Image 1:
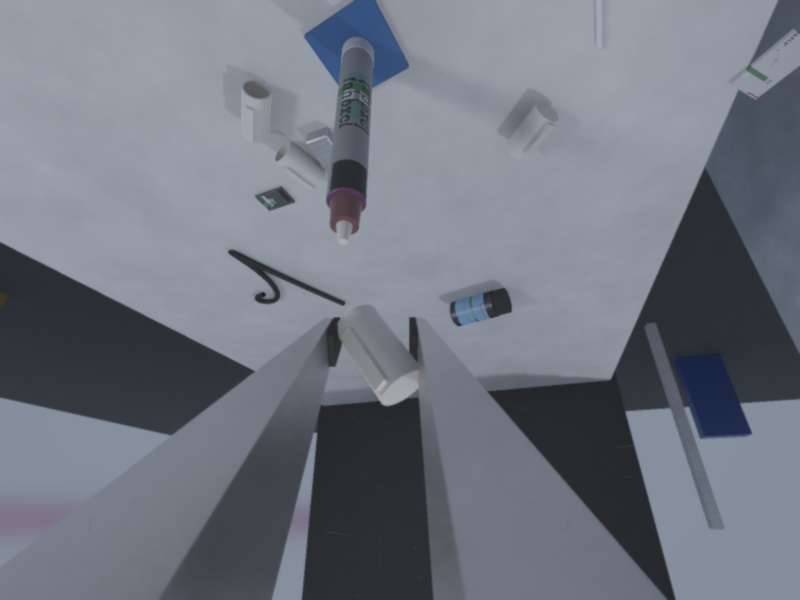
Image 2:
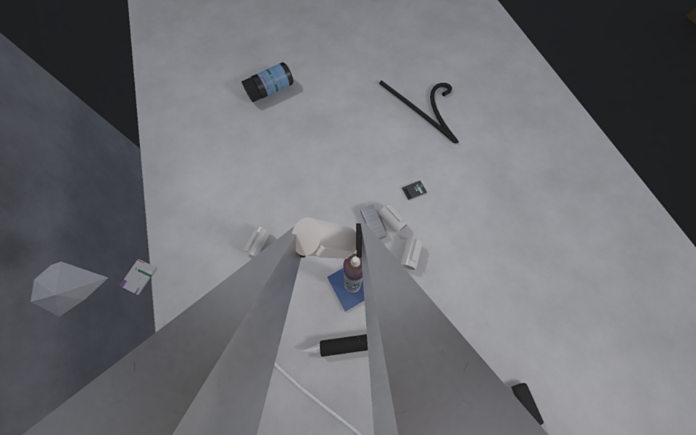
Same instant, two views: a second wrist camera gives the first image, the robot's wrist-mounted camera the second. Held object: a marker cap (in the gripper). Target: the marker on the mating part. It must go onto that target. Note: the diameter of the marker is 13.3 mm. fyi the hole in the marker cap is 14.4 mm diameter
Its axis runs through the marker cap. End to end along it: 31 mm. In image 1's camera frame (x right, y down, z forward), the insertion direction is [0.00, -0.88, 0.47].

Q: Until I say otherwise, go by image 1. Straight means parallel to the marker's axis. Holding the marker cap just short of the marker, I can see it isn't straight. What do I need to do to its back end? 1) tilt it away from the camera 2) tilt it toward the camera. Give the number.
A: 1
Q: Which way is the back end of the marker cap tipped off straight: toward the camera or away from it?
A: The back end is tipped toward the camera.
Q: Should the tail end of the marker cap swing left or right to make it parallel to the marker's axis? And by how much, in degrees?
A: left, 31°
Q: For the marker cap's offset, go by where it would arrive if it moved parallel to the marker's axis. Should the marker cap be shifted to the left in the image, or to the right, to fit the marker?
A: It should be shifted to the left.
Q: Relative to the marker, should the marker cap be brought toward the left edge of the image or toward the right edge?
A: It should be brought toward the left edge.
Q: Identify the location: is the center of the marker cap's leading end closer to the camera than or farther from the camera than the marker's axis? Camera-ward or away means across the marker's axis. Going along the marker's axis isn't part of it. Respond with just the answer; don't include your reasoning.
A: farther
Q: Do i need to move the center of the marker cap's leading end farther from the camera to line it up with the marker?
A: no
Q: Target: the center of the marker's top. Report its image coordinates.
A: [343, 241]
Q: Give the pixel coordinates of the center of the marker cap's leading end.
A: [356, 321]
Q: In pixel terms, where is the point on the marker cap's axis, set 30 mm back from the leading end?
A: [401, 385]
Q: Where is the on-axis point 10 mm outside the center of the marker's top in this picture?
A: [341, 262]
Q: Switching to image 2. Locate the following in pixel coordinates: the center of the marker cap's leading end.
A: [344, 241]
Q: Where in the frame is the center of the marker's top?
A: [355, 259]
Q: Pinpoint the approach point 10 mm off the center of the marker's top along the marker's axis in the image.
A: [356, 256]
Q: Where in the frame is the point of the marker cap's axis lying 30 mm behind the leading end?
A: [307, 236]
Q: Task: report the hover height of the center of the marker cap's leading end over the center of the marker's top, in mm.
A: 34 mm
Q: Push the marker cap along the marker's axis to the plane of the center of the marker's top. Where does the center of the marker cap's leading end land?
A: [345, 256]
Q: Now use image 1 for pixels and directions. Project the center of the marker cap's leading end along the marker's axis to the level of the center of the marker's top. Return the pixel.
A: [360, 245]
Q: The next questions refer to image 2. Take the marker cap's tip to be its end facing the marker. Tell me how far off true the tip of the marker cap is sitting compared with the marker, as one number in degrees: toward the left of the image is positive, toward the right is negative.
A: -32°
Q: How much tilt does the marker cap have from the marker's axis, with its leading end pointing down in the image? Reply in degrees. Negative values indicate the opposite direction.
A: -9
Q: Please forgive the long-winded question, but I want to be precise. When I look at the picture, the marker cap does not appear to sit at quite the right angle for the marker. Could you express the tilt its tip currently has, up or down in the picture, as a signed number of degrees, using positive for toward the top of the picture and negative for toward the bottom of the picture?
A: +9°
